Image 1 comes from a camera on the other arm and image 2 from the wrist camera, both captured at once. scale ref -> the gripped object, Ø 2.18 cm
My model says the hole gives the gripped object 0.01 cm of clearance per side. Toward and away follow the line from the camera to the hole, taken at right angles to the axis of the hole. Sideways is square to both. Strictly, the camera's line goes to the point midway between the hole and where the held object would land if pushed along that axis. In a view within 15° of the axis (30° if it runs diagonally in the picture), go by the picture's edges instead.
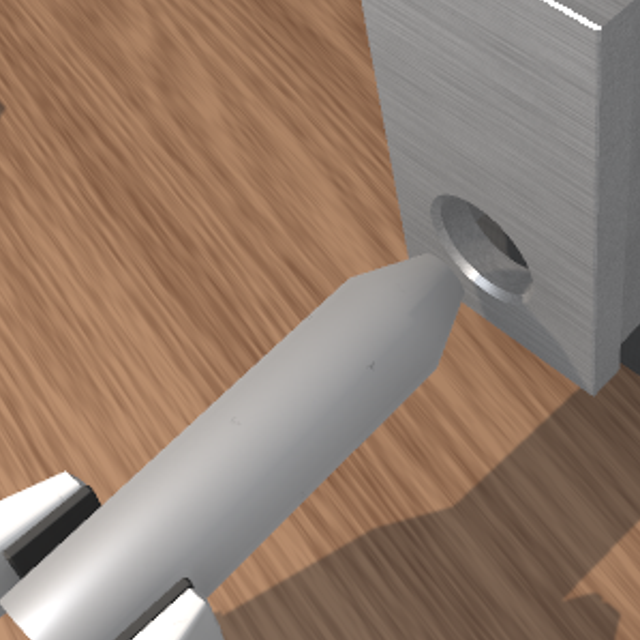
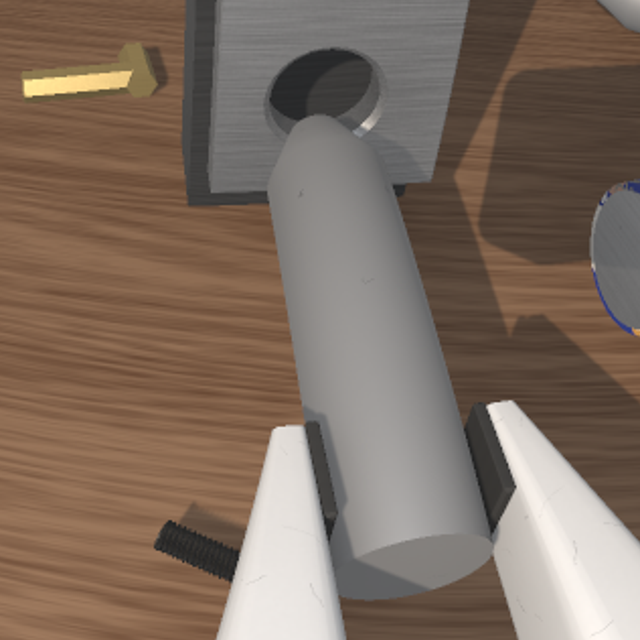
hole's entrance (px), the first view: (481, 250)
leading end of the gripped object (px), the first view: (443, 275)
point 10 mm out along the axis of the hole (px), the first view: (442, 286)
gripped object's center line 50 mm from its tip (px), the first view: (231, 478)
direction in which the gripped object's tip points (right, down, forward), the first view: [0.65, -0.65, 0.39]
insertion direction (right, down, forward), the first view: [0.65, -0.62, 0.45]
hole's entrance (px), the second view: (326, 100)
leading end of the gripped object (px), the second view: (315, 135)
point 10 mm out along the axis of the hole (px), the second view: (336, 132)
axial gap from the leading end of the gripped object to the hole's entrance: 6.8 mm
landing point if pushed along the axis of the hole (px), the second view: (309, 113)
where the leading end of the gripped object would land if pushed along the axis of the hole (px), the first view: (469, 251)

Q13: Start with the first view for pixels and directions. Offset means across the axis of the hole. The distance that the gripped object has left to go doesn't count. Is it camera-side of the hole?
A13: No.

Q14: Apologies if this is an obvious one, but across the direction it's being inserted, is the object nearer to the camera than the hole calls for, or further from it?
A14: further

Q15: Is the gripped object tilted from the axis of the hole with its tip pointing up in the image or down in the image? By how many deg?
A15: up, 1.4°

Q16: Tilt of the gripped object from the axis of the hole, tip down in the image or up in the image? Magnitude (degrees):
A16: up, 1.4°

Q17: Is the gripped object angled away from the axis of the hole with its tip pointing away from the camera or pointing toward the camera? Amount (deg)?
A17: toward, 3.3°

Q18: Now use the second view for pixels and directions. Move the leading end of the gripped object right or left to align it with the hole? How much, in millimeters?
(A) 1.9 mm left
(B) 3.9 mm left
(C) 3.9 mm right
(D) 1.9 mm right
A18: C

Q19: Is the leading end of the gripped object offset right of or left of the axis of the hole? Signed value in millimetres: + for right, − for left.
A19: -3.9

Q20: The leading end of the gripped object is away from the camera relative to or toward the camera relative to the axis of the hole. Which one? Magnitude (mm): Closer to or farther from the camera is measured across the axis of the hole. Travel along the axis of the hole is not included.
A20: away, 1.7 mm

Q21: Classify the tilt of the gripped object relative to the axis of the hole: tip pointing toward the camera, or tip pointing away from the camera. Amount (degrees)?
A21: toward, 3.2°
